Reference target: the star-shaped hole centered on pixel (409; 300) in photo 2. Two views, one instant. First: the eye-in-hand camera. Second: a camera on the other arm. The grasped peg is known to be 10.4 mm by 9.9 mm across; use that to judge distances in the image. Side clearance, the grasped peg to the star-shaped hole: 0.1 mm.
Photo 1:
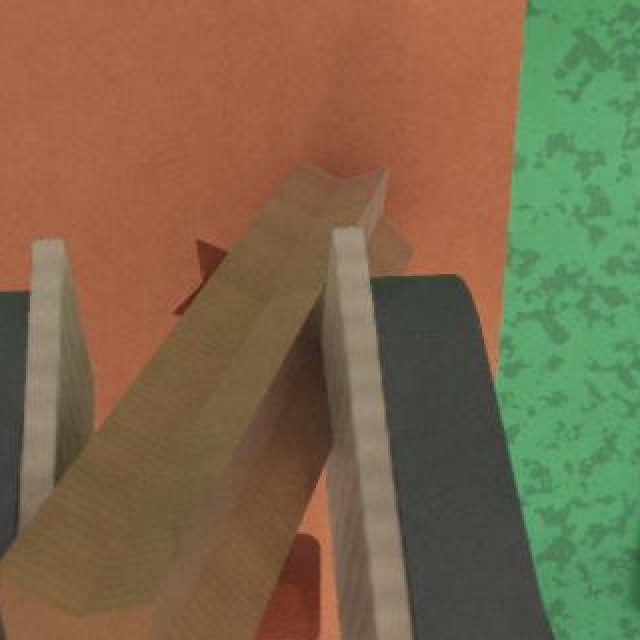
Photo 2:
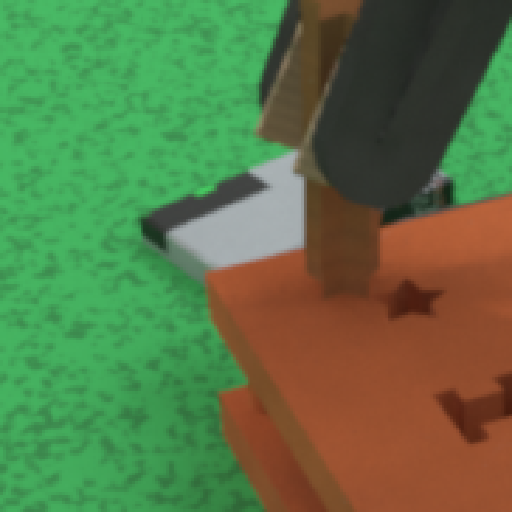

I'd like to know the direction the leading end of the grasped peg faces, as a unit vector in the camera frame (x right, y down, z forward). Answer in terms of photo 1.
[0.31, -0.41, 0.86]

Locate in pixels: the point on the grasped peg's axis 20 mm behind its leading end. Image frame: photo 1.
(267, 351)

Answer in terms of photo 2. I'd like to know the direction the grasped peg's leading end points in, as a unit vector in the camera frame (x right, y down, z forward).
[-0.07, 0.72, 0.69]

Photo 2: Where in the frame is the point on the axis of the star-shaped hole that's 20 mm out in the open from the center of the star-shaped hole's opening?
(403, 174)

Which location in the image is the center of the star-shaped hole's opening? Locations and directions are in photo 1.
(242, 295)

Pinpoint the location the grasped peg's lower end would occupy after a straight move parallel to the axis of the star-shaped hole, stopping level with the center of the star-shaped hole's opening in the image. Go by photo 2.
(343, 285)

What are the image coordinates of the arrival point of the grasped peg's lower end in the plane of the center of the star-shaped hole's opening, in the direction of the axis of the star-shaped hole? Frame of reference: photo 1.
(343, 214)

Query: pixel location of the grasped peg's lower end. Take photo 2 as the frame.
(343, 278)

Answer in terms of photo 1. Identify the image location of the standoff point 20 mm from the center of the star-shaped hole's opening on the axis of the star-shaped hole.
(207, 443)

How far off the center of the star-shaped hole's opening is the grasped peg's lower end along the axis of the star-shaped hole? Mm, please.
1.1 mm

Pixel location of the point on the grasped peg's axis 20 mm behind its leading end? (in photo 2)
(343, 167)

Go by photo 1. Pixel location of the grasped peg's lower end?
(342, 220)

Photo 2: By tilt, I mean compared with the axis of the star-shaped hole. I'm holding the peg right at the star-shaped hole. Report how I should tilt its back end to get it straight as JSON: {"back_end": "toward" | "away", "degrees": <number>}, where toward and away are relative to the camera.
{"back_end": "away", "degrees": 10}

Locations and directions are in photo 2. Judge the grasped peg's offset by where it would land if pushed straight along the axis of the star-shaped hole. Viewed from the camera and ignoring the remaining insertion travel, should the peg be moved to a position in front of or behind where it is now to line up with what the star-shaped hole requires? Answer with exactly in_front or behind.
in_front

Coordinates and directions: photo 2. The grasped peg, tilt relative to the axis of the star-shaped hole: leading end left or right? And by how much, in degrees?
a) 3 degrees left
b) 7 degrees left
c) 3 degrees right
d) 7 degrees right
a

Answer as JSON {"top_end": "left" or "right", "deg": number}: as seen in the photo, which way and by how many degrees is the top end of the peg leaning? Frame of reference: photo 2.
{"top_end": "right", "deg": 3}

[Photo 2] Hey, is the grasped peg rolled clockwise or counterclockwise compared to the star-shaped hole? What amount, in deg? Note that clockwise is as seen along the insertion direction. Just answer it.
0 degrees

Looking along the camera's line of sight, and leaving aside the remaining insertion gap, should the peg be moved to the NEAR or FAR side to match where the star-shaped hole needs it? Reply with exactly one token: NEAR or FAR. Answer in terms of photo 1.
FAR

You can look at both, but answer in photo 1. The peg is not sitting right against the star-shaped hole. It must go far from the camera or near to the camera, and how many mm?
Far from the camera, by 7.8 mm.
